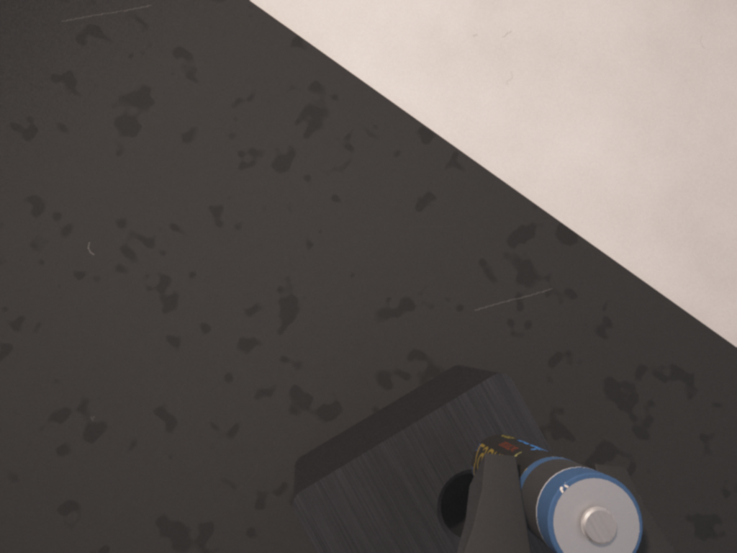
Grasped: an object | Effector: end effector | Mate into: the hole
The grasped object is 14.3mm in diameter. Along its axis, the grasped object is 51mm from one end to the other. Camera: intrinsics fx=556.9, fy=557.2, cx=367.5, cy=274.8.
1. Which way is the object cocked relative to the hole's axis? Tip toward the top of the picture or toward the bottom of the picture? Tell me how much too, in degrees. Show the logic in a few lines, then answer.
Tip at (501, 465)
50 mm back along its center line: (596, 524)
If it were straight, that would be at (621, 543)
The difference has a component of 20.5 px toward the top of the picture
At about 7.12 px/mm, that's 20.5 / 7.12 = 2.9 mm
Its rear end leans asin(2.9 / 50) = 3° that way, so its tip points toward the bottom of the picture
Final answer: Down, 3 degrees

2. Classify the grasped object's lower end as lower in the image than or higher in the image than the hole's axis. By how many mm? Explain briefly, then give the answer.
Tip at (501, 465), hole at (473, 507)
Gap along the axis ≈ 12.4 mm
Pushed straight in, it lands at (484, 454)
Its miss has a component of 53.1 px toward the top of the picture
Scale that way ≈ 4.05 px/mm
Offset = 53.1 / 4.05 = 13.1 mm
Final answer: Higher, 13.1 mm

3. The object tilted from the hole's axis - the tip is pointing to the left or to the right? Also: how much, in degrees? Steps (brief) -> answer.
Tip at (501, 465)
50 mm back along its center line: (596, 524)
If it were straight, that would be at (621, 543)
The difference has a component of 23.6 px to the left
At about 6.42 px/mm, that's 23.6 / 6.42 = 3.7 mm
Its rear end leans asin(3.7 / 50) = 4° that way, so its tip points to the right
Final answer: Right, 4 degrees
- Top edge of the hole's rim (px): (473, 474)
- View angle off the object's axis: 18 degrees
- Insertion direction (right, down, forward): [-0.12, 0.11, 0.99]
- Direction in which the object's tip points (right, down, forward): [-0.05, 0.16, 0.99]
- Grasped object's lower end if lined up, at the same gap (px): (489, 524)
